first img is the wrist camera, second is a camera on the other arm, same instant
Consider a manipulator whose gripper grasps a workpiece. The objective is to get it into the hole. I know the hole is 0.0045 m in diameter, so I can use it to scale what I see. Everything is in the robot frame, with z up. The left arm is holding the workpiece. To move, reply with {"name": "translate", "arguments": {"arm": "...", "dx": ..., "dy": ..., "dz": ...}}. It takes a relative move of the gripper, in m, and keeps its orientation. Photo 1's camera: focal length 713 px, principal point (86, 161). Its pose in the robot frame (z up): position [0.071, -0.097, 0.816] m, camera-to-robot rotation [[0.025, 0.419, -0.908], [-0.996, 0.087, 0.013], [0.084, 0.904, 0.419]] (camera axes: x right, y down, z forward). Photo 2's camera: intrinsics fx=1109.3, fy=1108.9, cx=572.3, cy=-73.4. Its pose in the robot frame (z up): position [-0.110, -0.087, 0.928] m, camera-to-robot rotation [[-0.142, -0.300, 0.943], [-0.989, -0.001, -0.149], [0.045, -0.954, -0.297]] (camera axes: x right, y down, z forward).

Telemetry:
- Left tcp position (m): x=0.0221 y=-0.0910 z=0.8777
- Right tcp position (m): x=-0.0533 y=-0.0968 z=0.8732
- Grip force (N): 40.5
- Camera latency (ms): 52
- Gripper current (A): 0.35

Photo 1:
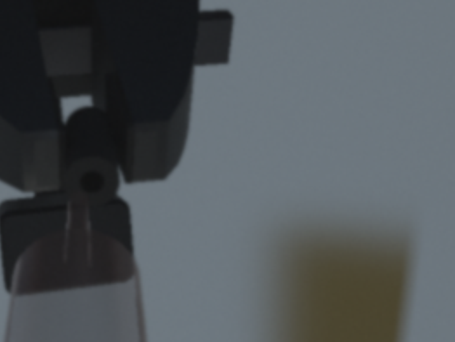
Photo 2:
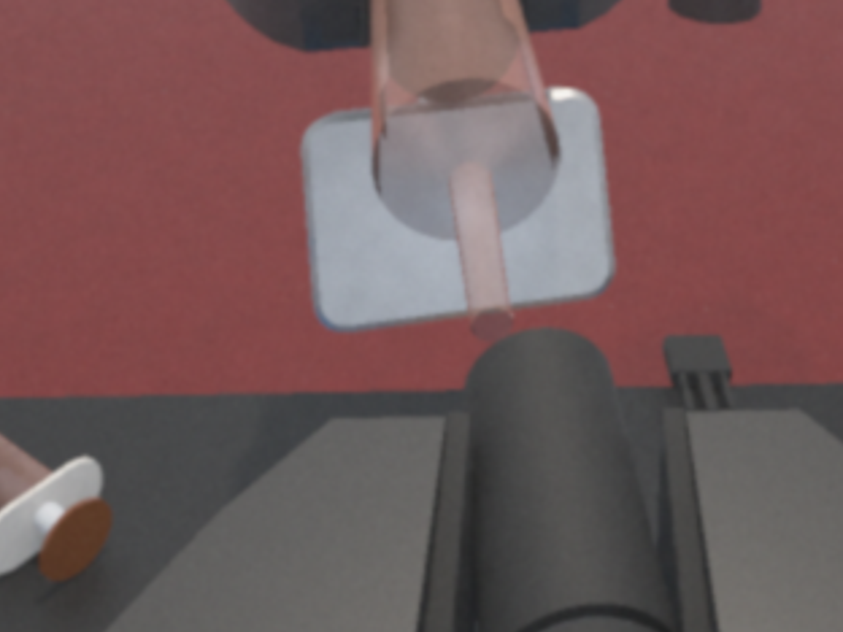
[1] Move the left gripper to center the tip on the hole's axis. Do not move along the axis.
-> {"name": "translate", "arguments": {"arm": "left", "dx": 0.0000, "dy": -0.0025, "dz": 0.0019}}
